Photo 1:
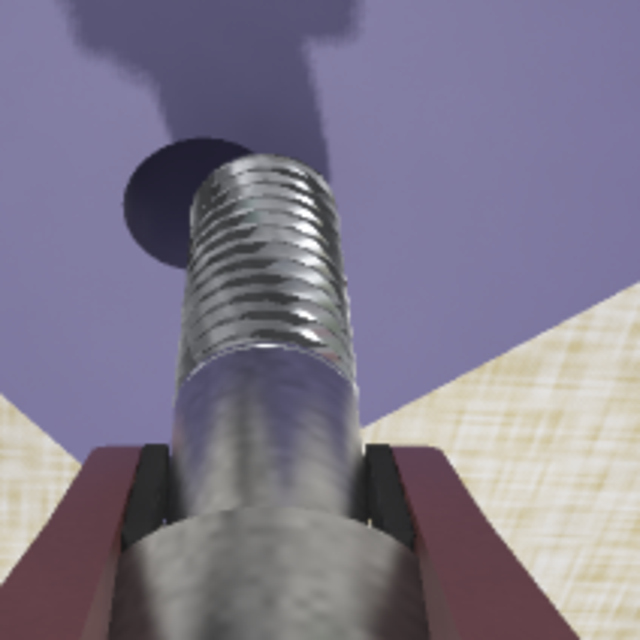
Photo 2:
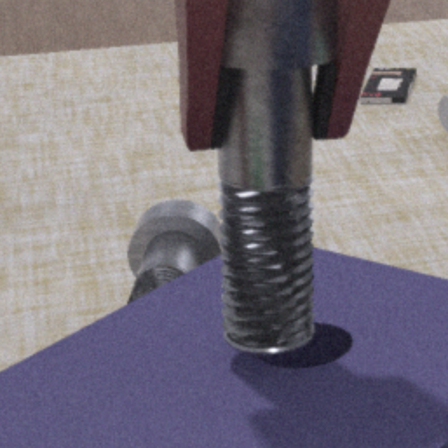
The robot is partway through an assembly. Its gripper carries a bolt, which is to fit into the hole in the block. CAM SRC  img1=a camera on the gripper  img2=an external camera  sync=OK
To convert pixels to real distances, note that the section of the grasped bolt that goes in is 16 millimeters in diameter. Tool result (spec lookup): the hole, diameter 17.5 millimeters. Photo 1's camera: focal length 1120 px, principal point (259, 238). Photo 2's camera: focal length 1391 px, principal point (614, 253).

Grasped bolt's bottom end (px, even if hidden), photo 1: (264, 213)
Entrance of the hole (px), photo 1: (202, 207)
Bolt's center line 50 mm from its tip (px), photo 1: (267, 606)
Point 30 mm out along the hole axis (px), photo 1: (213, 393)
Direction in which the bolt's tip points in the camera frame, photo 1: [0.00, -0.57, 0.82]
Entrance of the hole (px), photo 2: (304, 344)
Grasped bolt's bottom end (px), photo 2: (268, 337)
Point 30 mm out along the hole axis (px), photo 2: (290, 190)
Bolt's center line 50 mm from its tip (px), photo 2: (263, 60)
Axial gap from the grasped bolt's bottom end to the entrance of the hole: 3.8 mm
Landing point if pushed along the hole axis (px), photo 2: (270, 356)
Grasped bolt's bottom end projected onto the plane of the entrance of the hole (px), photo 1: (262, 194)

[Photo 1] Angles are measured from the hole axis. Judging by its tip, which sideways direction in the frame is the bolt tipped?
Right

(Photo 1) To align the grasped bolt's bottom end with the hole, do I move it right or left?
Left

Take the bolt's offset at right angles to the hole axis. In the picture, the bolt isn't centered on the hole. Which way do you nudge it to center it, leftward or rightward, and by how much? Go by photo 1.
Leftward, 6.6 mm
